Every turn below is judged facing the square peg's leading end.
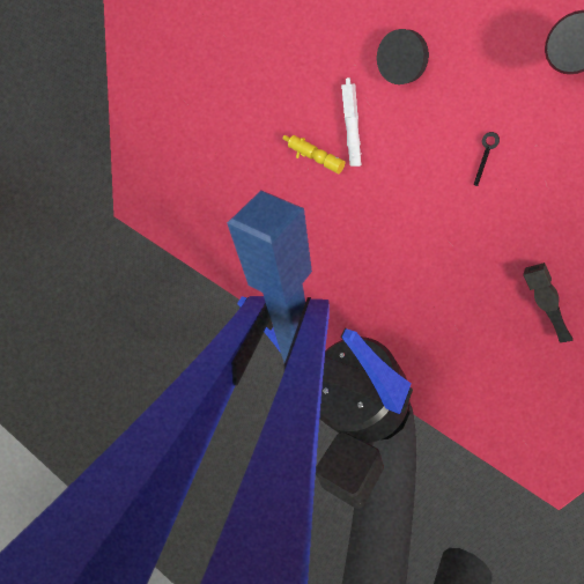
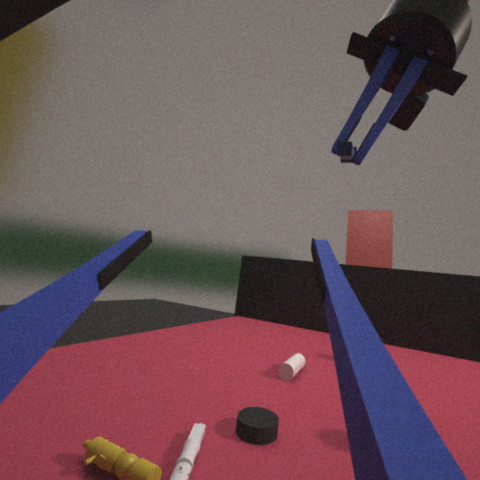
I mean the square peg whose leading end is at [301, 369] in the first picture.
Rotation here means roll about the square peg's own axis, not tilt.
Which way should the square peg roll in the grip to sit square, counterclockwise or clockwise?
clockwise
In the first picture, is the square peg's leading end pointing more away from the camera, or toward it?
away
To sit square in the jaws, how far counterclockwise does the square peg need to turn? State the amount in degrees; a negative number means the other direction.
-27
